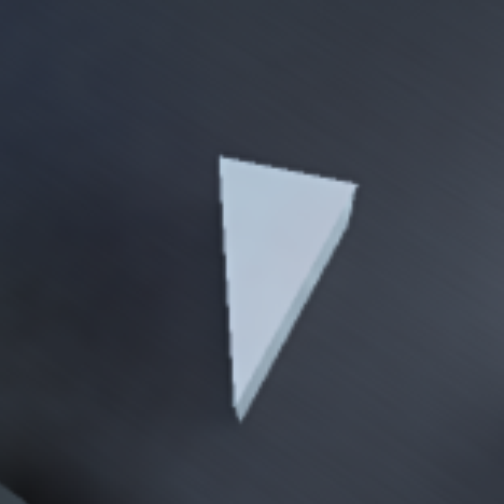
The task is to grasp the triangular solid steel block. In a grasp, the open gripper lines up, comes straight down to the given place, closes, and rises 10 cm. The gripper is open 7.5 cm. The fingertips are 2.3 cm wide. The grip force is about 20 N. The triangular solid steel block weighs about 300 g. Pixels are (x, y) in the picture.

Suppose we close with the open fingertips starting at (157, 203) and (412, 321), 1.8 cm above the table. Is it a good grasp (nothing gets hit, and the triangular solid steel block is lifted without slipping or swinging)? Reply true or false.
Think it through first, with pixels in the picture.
Way in: clear.
The fingers overlap it by 1.7 cm from their tips.
Width at the pads: 3.0 cm
Once gripped, the pads press on it about 15° from head-on.
Weight: about 300 g
Center of mass: (271, 264), 0.3 cm horizontally from the middle of where it's gripped
The pads can hold that.
Answer: true
